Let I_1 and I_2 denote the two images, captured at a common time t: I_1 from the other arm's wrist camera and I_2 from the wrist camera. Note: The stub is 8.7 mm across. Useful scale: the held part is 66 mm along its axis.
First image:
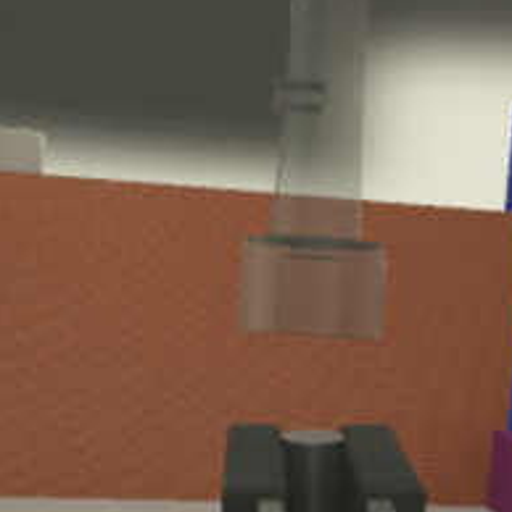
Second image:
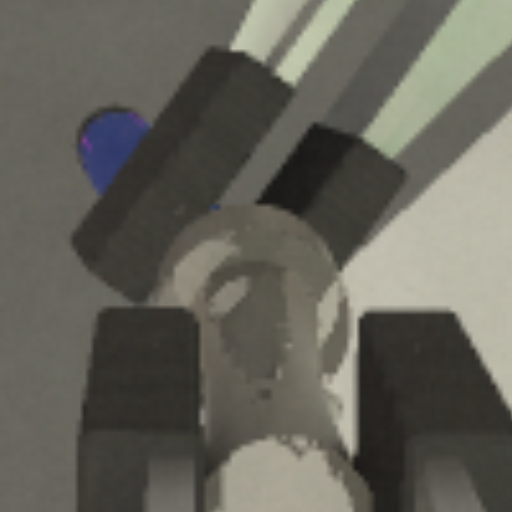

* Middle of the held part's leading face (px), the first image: (308,335)
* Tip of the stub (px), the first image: (312,436)
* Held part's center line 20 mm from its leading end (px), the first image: (318,189)
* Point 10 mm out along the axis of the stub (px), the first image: (313,365)
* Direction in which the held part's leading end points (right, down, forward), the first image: [-0.07, 1.00, -0.01]
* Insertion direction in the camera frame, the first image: [0.00, 0.99, 0.10]
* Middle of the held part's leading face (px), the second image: (248,292)
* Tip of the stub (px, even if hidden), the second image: (211,278)
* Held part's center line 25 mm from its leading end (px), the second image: (258,360)
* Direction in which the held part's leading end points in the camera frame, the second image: [-0.02, -0.13, 0.99]
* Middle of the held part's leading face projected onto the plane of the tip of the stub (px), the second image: (227,267)
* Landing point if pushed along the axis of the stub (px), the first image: (308,439)
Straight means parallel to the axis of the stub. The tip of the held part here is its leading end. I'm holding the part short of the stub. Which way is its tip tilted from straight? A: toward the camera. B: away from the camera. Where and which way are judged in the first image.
A
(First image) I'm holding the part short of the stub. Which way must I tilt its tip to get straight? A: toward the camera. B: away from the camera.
B
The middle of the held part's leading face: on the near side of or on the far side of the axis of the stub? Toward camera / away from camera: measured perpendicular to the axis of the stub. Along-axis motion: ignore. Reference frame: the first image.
Near side
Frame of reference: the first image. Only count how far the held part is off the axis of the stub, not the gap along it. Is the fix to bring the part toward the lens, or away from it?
Away from the lens, 2.1 mm.
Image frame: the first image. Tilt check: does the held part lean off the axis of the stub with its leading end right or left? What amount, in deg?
3.4 deg left
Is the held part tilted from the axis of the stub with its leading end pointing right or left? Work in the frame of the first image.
Left
